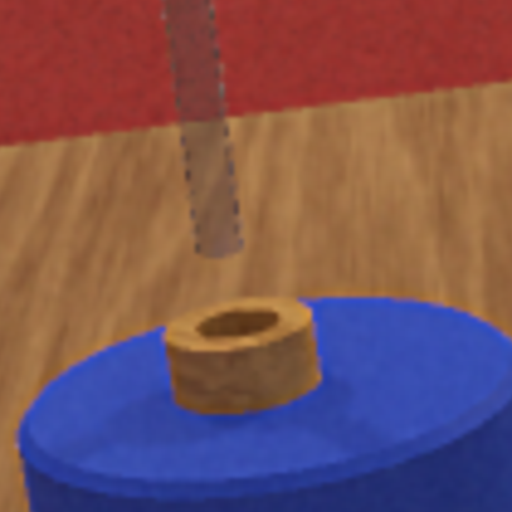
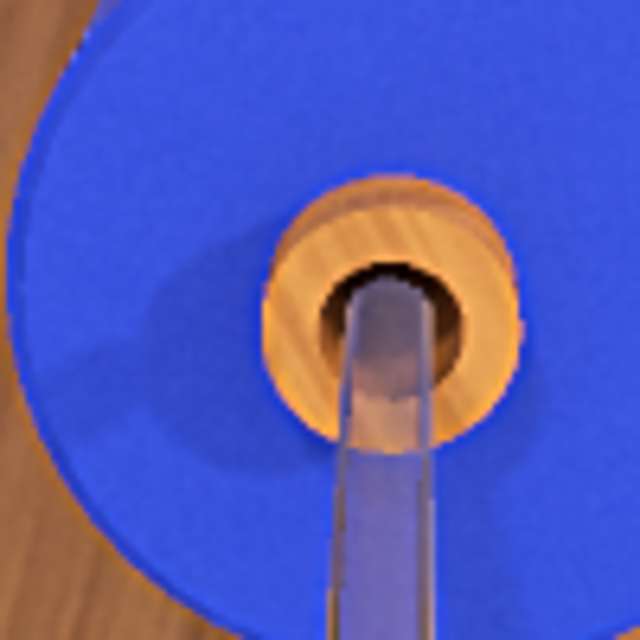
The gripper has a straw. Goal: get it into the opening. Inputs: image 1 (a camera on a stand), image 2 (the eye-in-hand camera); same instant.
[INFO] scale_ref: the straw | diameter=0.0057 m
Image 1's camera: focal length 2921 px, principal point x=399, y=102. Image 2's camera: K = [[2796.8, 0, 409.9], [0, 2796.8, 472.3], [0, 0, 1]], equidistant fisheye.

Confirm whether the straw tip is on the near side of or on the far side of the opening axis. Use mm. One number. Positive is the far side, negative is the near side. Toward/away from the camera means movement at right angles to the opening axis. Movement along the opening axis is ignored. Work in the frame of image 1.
4

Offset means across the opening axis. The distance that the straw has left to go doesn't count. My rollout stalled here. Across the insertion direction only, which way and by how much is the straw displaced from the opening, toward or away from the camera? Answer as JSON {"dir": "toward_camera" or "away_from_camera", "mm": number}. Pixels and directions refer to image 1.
{"dir": "away_from_camera", "mm": 4}

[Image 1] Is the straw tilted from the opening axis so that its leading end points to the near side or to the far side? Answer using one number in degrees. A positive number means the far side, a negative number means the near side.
7

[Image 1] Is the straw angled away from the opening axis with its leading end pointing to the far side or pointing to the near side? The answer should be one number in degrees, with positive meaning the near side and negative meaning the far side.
-7
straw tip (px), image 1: x=219, y=247
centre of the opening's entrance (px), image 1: x=237, y=323
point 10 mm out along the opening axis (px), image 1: x=225, y=242
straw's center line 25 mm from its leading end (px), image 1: x=193, y=49
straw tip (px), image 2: x=389, y=319
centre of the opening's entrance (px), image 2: x=390, y=332
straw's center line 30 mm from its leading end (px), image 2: x=382, y=554
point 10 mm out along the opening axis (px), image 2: x=389, y=382
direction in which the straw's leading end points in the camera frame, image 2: [0.01, -0.48, 0.88]
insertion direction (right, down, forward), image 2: [0.00, -0.37, 0.93]
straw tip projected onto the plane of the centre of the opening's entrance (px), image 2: x=390, y=279
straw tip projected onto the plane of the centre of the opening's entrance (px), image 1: x=229, y=314
